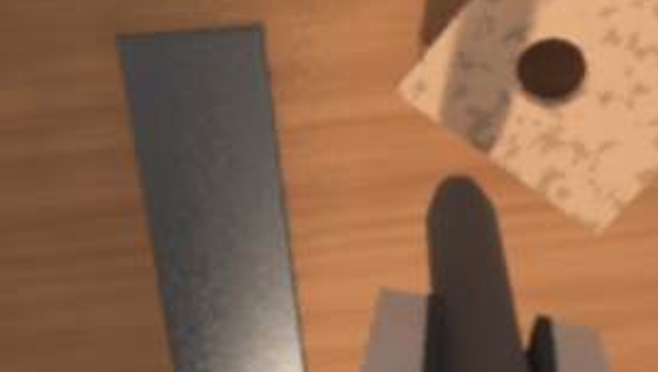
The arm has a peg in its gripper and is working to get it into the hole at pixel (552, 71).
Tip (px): (457, 195)
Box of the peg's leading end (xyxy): [434, 174, 481, 215]
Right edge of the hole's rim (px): (587, 67)
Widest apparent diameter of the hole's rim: 71 px
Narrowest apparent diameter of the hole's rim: 64 px
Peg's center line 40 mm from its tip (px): (479, 355)
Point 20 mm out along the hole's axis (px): (566, 129)
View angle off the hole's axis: 28°
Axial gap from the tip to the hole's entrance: 3.4 mm
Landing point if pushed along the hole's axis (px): (457, 184)

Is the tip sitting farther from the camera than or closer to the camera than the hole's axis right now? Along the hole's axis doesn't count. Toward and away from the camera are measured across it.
Farther

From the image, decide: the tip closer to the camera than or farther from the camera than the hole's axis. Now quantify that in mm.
Farther, 20.6 mm

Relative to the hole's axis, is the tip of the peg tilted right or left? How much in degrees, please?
Left, 3°

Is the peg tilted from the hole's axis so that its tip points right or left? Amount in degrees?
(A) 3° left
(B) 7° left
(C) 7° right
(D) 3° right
A
